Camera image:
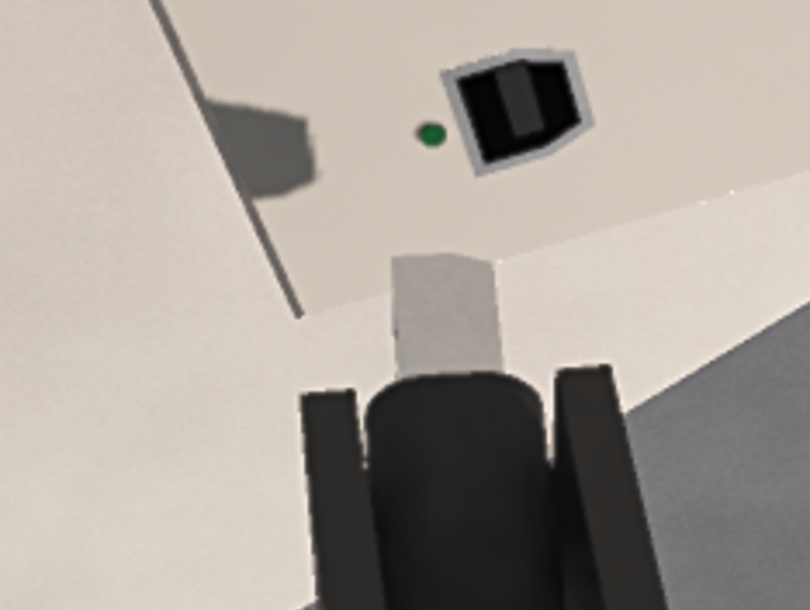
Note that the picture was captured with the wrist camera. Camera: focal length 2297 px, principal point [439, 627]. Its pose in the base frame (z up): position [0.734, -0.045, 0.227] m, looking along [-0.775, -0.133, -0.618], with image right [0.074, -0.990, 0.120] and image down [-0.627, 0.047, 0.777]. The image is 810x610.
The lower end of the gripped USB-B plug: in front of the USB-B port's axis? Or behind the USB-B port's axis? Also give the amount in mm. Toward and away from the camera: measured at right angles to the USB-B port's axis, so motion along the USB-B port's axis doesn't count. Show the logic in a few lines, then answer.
Tip at [442, 288], USB-B port at [521, 107]
Gap along the axis ≈ 10.9 mm
Pushed straight in, it lands at [424, 189]
Its miss has a component of 60.6 px away from the viewer
Scale that way ≈ 10.45 px/mm
Offset = 60.6 / 10.45 = 5.8 mm
Answer: 5.8 mm behind
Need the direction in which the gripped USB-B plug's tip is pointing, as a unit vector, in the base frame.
[0.09, -0.05, -0.99]
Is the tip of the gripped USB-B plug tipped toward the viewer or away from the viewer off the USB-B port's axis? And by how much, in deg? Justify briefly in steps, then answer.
If it were straight, the gripped USB-B plug would be seen about 44° from end-on
It's seen about 48° from end-on
Its tail end leans 48 - 44 = 4° away from the viewer, so its tip points toward the viewer
Answer: 4° toward
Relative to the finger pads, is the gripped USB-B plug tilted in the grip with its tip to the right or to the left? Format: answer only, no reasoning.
right
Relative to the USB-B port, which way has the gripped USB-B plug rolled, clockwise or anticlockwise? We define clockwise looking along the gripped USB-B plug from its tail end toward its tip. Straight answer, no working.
clockwise
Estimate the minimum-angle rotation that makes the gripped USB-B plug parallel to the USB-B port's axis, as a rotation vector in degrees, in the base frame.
[3, 5, 0]
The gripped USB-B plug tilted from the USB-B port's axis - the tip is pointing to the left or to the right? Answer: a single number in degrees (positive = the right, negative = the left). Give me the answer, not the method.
+4
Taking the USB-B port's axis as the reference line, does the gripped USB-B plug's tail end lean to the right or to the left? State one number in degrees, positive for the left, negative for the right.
+4
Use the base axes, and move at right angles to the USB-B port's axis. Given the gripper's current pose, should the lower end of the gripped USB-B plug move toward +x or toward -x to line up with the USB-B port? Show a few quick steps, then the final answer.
Move to the right ≈ 8.2 mm, along [0.24, -0.97, 0.00]
Move away from the viewer ≈ -5.8 mm, along [-0.97, -0.24, 0.00]
x: 8.2 × 0.24 + -5.8 × -0.97 = 7.6 mm
Answer: +x
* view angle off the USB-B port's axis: 40°
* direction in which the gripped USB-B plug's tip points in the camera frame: [-0.06, -0.83, 0.55]
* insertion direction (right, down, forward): [-0.12, -0.78, 0.62]
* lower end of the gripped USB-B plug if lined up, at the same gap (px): [543, 206]
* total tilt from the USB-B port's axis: 6°
